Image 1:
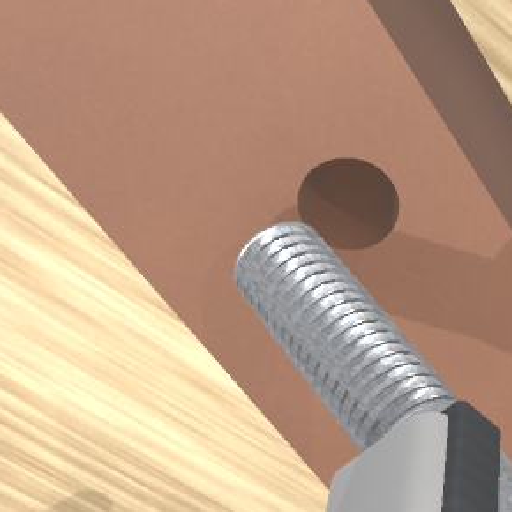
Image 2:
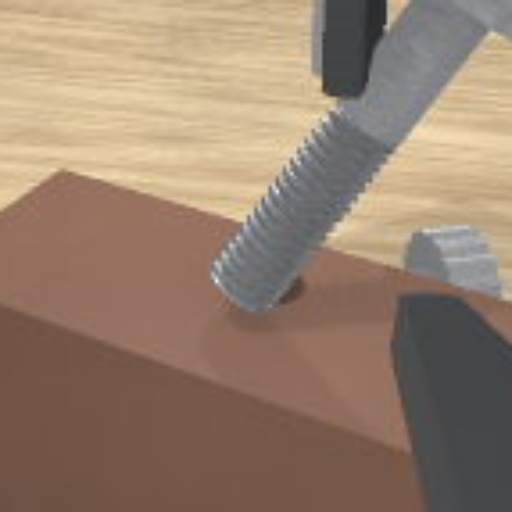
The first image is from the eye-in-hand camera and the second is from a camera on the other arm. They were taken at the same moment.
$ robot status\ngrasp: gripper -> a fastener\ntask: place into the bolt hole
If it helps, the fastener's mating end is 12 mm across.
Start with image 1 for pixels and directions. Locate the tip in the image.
(276, 260)
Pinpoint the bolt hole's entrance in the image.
(348, 205)
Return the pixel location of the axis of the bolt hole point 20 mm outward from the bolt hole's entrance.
(339, 286)
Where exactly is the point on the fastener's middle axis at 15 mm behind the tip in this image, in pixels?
(336, 335)
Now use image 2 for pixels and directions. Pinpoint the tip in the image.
(239, 290)
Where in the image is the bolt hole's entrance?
(267, 284)
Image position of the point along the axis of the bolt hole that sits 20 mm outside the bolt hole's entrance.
(272, 176)
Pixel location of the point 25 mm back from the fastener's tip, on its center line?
(333, 167)
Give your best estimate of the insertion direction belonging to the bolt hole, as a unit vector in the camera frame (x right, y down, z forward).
[0.01, 0.89, 0.45]
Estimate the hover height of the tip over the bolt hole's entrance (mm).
4.4 mm
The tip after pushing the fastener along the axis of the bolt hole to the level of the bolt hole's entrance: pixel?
(238, 314)
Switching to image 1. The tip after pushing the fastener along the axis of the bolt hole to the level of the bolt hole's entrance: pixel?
(280, 243)
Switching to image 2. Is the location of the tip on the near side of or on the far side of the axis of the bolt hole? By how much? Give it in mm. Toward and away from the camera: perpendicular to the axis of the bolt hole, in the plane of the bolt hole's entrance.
near side, 9.0 mm
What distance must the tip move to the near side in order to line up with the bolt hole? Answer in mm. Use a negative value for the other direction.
-9.0
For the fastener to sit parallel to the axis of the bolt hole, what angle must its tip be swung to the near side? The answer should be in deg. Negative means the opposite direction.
-7
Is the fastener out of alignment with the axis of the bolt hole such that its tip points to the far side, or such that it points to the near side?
near side
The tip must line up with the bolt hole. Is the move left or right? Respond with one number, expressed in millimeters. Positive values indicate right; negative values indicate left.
4.6
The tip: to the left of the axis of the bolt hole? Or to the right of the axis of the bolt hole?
left
